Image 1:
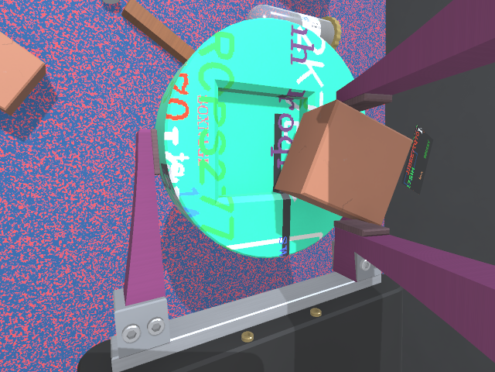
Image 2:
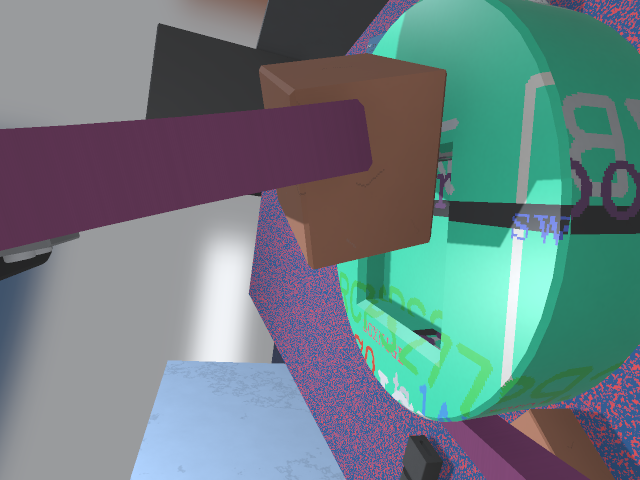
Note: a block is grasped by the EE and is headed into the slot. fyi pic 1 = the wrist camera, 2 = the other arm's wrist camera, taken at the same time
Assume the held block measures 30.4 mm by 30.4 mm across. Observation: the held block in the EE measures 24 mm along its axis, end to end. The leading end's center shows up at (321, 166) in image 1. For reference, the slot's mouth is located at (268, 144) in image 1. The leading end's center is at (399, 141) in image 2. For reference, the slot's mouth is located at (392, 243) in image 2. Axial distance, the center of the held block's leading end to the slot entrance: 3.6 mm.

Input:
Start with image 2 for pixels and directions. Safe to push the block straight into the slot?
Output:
Not yet. Swing the block's rear end 12° up in the image and 3° toward the camera, pivoting on its leading end. Twist it 23° counterclockwise, as seen from its rear end. Move the block 22.1 mm down in the image and 8.0 mm away from the camera. Then guide it straight in.

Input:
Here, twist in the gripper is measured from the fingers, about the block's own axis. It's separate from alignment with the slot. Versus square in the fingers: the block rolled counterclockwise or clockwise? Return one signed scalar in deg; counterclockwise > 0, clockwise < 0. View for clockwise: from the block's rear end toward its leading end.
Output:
-23
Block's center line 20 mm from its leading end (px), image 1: (352, 165)
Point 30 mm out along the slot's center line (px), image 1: (324, 142)
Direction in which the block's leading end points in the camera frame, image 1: [-0.25, -0.06, 0.97]
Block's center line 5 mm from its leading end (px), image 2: (376, 145)
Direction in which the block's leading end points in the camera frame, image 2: [0.96, -0.21, 0.20]
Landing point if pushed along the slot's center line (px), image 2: (415, 142)
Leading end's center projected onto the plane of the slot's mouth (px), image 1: (315, 165)

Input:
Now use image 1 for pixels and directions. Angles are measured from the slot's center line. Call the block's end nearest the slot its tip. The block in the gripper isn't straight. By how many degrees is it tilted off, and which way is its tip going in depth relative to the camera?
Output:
12°, tip away from the camera

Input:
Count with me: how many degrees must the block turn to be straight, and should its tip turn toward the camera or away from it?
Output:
12 degrees, toward the camera.
